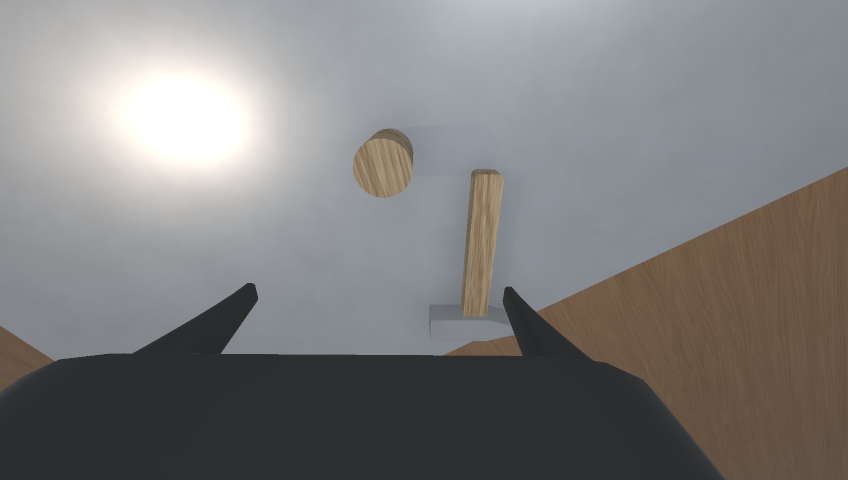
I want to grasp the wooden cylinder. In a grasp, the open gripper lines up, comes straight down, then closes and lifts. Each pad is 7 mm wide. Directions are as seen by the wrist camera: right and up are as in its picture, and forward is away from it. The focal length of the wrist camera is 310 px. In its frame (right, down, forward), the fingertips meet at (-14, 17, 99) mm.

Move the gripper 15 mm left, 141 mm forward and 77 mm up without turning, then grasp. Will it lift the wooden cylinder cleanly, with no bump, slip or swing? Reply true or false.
true

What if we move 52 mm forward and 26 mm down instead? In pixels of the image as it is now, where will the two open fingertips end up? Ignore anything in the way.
(314, 327) and (476, 328)

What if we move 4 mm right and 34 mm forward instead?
(308, 278) and (492, 280)

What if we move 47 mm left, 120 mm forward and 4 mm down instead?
(281, 269) and (394, 270)

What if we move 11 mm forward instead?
(274, 286) and (495, 289)

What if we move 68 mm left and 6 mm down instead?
(43, 309) and (295, 311)

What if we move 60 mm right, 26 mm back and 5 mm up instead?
(453, 289) and (781, 294)

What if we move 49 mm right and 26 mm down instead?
(411, 372) and (654, 373)
